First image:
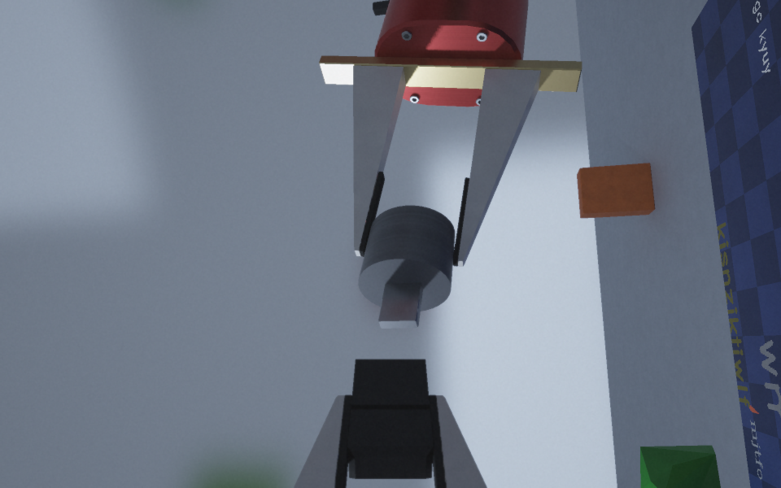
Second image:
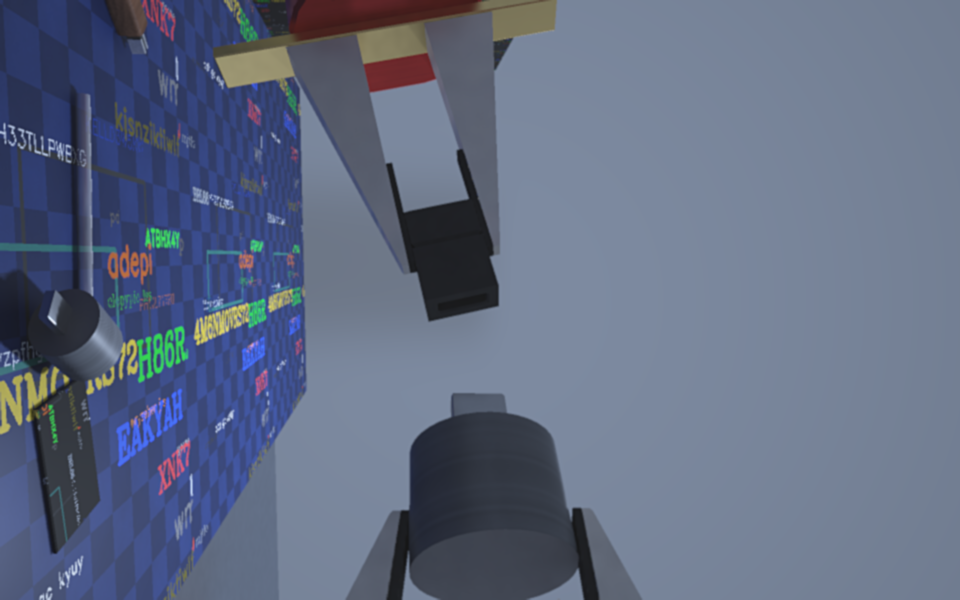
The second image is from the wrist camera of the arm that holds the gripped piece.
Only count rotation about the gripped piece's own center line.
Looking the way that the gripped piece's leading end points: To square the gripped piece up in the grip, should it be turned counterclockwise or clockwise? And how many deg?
8° counterclockwise
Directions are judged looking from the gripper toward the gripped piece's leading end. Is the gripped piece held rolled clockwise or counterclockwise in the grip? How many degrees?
8° clockwise
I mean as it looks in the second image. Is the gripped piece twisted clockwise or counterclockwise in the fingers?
Clockwise
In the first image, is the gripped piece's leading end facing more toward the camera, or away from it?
Toward
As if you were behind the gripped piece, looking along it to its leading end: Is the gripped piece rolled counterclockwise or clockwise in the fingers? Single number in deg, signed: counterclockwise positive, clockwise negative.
-8
